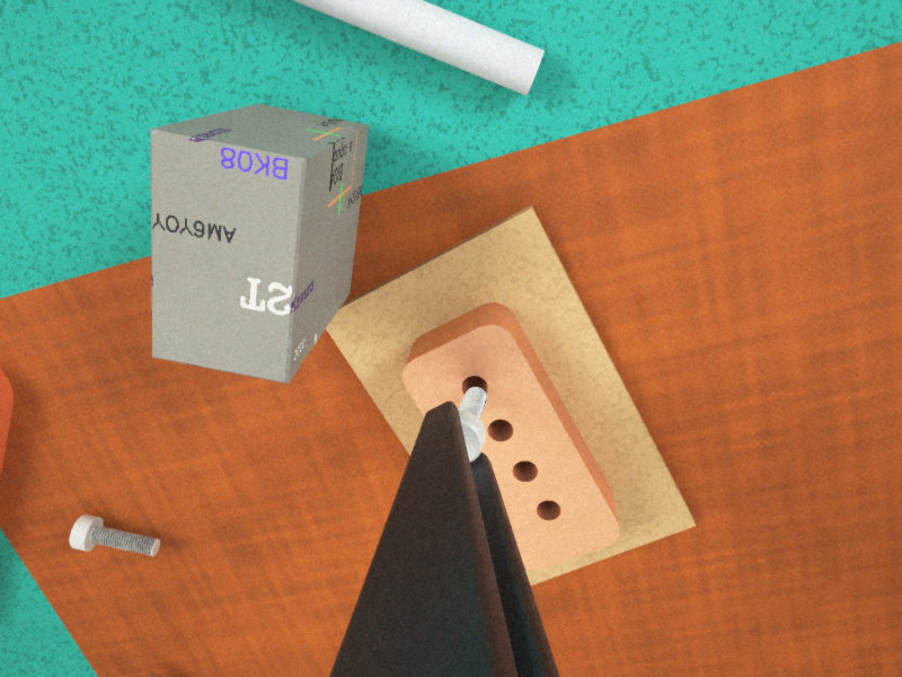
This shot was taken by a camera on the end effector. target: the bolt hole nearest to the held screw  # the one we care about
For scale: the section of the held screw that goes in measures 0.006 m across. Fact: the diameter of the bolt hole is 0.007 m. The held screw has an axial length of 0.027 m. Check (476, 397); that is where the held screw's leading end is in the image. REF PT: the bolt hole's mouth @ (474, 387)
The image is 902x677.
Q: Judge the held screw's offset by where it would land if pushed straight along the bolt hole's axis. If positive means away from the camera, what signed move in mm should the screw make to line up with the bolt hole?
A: -1 mm
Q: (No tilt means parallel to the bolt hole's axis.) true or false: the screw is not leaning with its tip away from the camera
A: false
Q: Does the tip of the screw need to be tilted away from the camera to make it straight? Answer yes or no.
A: no
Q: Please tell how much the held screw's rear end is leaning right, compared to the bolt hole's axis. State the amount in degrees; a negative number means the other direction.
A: -6
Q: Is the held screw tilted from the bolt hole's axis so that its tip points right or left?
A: right
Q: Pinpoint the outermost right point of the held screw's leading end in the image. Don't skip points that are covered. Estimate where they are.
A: (487, 399)
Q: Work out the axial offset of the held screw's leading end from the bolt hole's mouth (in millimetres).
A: 3
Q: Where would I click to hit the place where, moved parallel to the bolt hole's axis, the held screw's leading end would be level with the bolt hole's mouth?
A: (476, 391)
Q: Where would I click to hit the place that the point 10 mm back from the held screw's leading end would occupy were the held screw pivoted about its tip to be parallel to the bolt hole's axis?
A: (473, 416)
